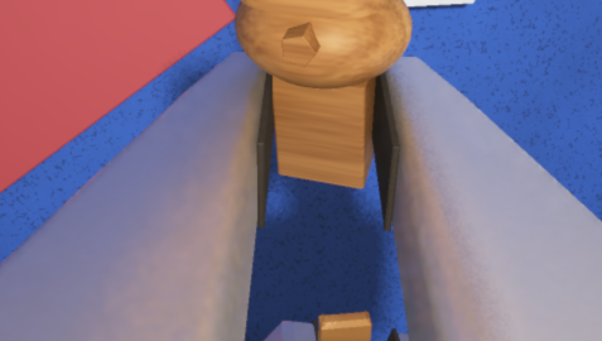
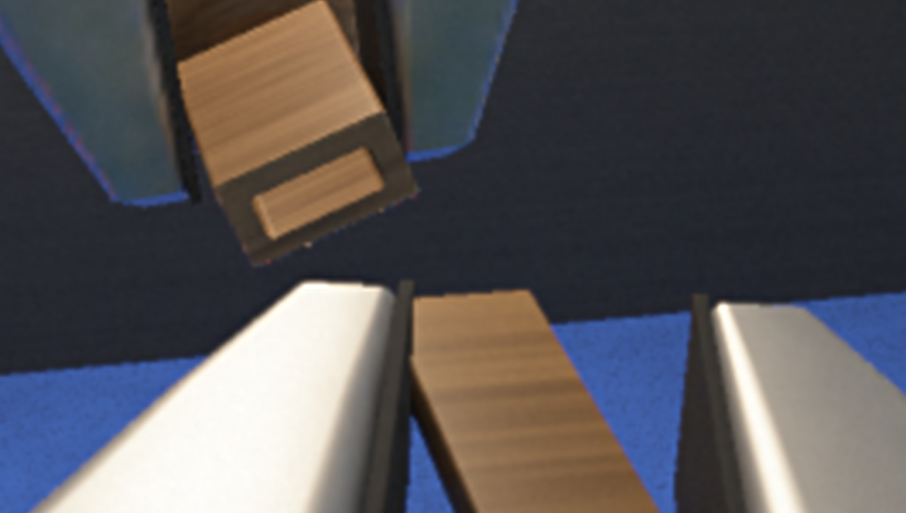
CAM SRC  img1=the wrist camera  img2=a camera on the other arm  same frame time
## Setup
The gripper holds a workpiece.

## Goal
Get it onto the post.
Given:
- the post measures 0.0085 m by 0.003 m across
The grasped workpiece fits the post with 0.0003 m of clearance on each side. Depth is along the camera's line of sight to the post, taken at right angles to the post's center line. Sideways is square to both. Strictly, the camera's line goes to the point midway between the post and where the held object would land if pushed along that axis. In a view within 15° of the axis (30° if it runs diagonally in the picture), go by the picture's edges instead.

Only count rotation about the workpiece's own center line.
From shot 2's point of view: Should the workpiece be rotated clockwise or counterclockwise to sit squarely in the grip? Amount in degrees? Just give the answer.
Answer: Clockwise, 15°
